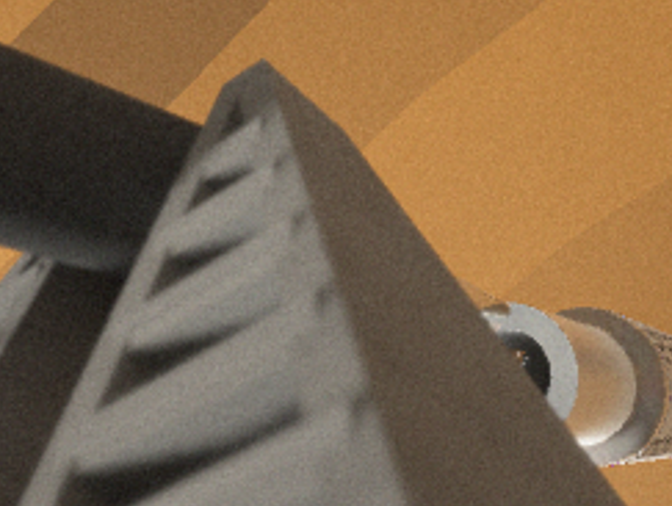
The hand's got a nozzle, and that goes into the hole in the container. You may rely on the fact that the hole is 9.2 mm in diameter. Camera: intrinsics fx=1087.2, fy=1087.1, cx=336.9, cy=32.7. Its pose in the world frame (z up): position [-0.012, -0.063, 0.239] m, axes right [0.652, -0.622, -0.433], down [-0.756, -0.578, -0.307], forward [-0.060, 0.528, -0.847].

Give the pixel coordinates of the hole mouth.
[509, 373]

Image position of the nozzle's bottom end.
[504, 309]

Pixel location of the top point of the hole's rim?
[516, 330]

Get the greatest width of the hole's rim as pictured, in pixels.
90 px

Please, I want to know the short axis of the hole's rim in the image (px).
82 px

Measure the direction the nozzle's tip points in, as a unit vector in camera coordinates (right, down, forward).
[0.59, 0.34, 0.73]

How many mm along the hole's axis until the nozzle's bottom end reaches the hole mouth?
12 mm

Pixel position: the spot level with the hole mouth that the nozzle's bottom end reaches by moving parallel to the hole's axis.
[537, 319]

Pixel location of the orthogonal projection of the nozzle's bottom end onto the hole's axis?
[473, 368]

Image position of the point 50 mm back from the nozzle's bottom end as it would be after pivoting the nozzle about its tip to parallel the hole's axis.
[252, 234]

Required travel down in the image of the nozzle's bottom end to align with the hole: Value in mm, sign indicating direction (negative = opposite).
6

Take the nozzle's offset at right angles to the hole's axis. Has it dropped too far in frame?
No

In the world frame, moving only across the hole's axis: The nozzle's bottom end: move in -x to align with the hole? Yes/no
Yes

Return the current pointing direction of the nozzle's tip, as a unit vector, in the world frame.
[0.09, -0.18, -0.98]

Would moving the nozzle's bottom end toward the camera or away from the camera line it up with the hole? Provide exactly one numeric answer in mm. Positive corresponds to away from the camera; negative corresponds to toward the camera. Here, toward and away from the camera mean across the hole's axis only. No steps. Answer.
2

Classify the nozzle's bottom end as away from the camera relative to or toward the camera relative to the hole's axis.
Toward

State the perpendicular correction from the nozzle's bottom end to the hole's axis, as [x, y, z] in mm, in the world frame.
[-6.3, -1.6, 0.0]

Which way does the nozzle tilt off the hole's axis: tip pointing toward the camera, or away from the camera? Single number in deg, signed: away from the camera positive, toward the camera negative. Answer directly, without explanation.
-11.6

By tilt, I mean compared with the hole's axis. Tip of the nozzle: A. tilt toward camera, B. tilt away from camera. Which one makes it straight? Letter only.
B

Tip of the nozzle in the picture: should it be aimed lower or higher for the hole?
higher

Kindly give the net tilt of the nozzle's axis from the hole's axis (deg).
11.7 degrees
